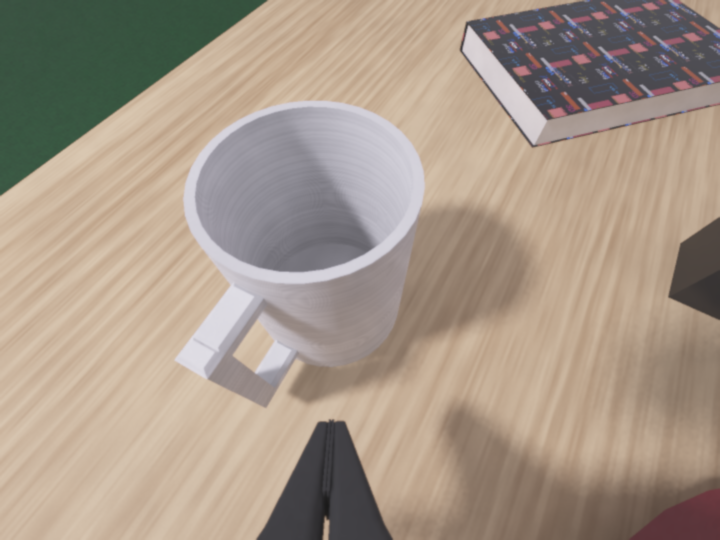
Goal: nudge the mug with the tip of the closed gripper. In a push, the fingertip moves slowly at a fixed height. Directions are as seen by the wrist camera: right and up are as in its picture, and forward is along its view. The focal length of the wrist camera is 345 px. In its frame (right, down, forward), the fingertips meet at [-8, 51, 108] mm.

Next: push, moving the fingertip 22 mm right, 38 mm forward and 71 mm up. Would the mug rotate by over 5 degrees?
Yes

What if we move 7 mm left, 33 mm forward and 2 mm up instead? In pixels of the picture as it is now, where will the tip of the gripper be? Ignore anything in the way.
[322, 390]

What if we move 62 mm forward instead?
[342, 373]
